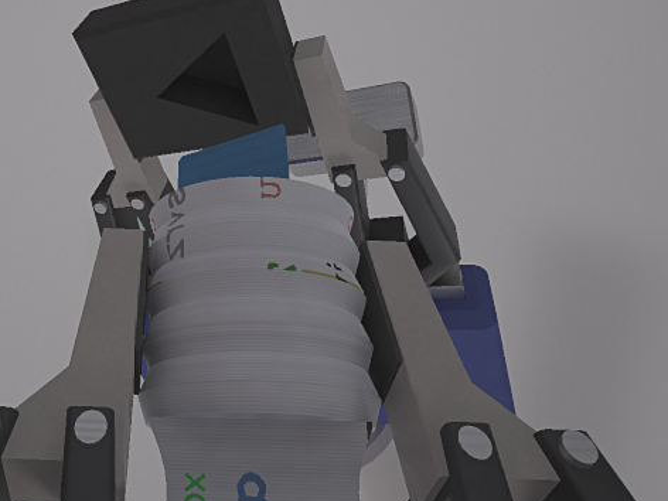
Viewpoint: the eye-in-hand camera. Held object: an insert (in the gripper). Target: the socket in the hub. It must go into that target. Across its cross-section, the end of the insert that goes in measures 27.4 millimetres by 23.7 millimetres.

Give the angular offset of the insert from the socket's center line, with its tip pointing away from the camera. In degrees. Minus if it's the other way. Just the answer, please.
-19
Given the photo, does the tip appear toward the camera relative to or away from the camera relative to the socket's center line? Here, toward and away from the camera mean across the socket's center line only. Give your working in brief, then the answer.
Tip at (247, 154), socket at (212, 86)
Gap along the axis ≈ 33.7 mm
Pushed straight in, it lands at (266, 78)
Its miss has a component of 24.6 px toward the camera
Scale that way ≈ 2.98 px/mm
Offset = 24.6 / 2.98 = 8.3 mm
Answer: Toward
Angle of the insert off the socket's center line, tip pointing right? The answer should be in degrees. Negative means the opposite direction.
-16
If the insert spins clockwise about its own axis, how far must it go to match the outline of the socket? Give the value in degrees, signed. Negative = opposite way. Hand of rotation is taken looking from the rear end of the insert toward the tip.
-19
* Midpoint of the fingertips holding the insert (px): (251, 258)
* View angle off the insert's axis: 61°
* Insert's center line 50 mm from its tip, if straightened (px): (197, 348)
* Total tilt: 24°
